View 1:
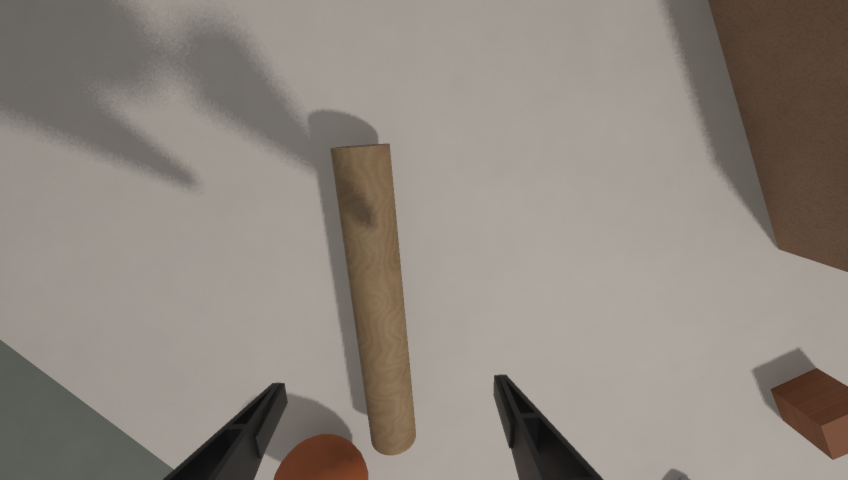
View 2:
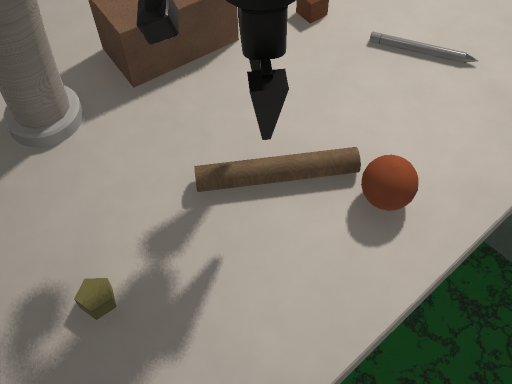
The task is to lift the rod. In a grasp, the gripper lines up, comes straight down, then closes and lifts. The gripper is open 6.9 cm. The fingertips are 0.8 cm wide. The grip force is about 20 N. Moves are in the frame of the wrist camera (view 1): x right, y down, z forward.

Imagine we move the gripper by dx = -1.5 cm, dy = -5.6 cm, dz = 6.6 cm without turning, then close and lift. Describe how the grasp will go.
It's held firmly, and lifts cleanly.

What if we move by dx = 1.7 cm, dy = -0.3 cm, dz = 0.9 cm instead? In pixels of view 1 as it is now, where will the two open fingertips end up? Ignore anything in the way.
[344, 373] and [535, 366]

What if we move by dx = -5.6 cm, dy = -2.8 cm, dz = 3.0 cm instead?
[180, 293] and [346, 288]
